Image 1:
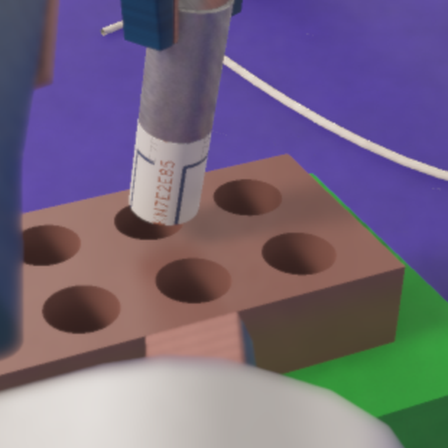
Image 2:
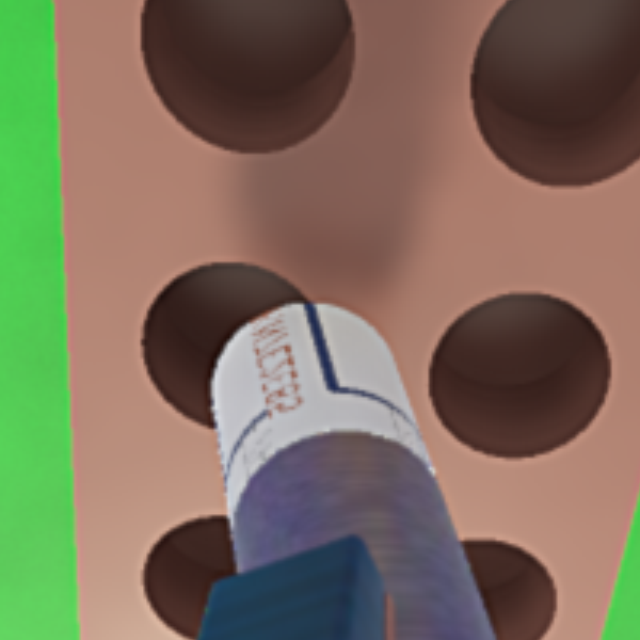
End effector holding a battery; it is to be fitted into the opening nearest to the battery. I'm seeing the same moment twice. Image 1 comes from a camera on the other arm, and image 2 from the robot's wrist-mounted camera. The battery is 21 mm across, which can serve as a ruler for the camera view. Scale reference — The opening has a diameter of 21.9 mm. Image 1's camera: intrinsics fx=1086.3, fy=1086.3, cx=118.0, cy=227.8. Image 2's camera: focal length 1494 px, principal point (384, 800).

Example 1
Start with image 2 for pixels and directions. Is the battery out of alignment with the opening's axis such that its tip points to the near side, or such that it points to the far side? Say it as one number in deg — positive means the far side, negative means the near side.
4
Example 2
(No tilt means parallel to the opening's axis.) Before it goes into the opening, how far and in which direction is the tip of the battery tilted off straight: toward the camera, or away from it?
4° away from the camera
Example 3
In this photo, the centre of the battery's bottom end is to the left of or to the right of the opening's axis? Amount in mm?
Right, 8.5 mm
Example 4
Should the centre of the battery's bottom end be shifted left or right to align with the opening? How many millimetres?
Left, 8.5 mm
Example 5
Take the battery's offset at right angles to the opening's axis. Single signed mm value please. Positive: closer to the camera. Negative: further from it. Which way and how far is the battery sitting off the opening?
1.8
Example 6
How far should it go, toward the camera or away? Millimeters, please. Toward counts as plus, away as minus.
-1.8 mm
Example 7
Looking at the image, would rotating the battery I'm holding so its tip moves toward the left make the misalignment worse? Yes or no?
Yes
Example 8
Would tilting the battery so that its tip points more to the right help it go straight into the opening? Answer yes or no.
yes
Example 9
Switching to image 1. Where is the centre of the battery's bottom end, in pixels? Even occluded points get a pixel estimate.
(163, 203)
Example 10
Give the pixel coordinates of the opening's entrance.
(149, 220)
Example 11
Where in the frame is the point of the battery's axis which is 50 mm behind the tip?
(184, 59)
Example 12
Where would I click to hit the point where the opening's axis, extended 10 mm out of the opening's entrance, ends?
(148, 192)
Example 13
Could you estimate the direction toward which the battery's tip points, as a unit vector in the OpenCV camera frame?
[-0.08, 0.77, 0.64]
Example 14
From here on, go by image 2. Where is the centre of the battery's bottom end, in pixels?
(305, 392)
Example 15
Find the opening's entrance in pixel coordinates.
(234, 351)
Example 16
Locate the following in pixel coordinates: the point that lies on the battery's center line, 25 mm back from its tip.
(334, 504)
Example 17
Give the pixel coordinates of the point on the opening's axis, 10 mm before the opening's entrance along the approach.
(229, 394)
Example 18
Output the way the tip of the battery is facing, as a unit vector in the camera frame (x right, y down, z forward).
[-0.15, -0.65, 0.74]
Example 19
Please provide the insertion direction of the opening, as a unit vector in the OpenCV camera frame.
[-0.01, -0.70, 0.71]
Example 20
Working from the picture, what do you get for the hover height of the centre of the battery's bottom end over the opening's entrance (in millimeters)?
10.7 mm
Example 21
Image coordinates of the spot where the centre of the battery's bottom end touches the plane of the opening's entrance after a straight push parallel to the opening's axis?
(308, 346)
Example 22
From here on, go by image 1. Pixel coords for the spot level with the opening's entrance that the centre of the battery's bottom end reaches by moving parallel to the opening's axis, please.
(164, 233)
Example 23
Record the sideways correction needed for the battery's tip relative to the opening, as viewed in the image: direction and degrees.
Right, 7°
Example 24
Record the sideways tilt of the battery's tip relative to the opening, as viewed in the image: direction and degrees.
Left, 7°
